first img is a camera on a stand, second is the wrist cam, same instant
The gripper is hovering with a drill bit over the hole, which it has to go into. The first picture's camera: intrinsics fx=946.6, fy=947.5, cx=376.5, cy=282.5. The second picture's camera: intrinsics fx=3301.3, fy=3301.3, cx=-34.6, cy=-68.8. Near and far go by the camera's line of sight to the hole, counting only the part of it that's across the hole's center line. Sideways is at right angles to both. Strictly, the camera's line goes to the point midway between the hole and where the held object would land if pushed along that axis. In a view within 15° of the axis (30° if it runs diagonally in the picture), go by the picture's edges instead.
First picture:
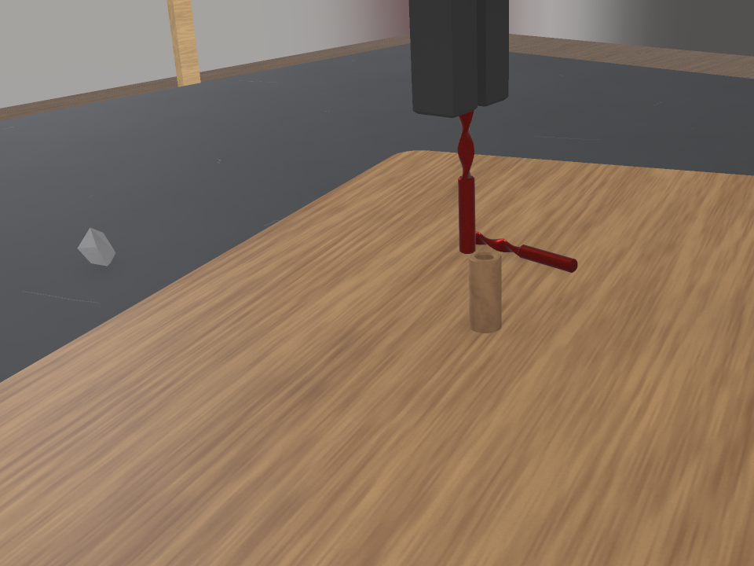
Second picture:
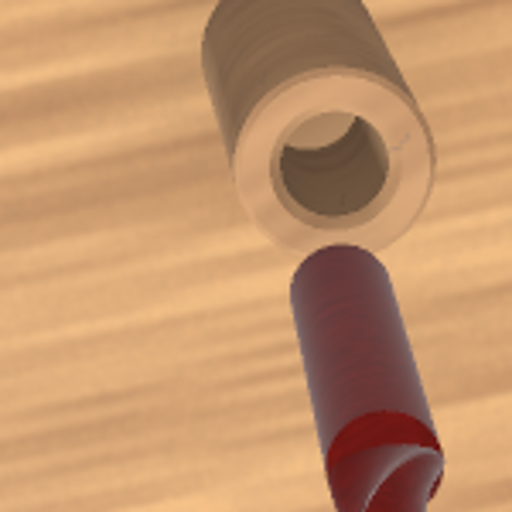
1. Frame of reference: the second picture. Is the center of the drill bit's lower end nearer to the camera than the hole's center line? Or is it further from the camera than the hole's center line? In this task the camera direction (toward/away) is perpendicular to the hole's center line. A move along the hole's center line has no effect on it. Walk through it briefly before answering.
The second picture: leading end at (340, 289), hole at (335, 167)
The first picture: leading end at (467, 251), hole at (485, 255)
Let g be the gap along the axis, d the offset away from the second picture's camera, and s the offset to the right in the second picture
s ≈ -2.2 mm
In the second picture it looks 6.5 mm out along the axis: 0.29 g + 0.96 d + 0.02 s = 6.5
In the first picture it looks 1.5 mm out along the axis: 0.93 g + 0.08 d - 0.35 s = 1.5
Solving: g = 0.2 mm, d = 6.8 mm
Answer: further

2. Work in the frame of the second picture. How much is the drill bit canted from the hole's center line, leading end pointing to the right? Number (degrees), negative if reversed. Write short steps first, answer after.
Leading end at (340, 289)
20 mm back along its center line: (372, 418)
If it were straight, that would be at (384, 411)
The difference has a component of 13.2 px to the left
At about 19.81 px/mm, that's 13.2 / 19.81 = 0.7 mm
Its rear end leans asin(0.7 / 20) = 2° that way, so its leading end points to the right
Answer: 2

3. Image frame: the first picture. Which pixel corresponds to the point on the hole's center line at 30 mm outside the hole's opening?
(484, 172)

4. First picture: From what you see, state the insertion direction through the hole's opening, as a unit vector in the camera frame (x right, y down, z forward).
[0.05, 0.92, 0.38]

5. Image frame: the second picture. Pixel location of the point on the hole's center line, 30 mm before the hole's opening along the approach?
(405, 338)

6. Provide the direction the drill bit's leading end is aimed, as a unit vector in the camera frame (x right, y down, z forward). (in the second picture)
[0.03, -0.22, 0.98]

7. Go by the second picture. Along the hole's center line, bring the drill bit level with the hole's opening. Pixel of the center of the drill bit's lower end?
(339, 288)

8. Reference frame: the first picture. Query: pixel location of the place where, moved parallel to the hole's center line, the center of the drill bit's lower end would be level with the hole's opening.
(467, 252)

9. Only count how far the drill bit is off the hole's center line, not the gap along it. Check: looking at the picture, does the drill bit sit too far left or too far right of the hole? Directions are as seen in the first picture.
Too far left

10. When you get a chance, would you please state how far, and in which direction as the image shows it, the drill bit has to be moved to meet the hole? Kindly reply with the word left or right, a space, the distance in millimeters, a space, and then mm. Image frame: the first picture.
right 6.1 mm
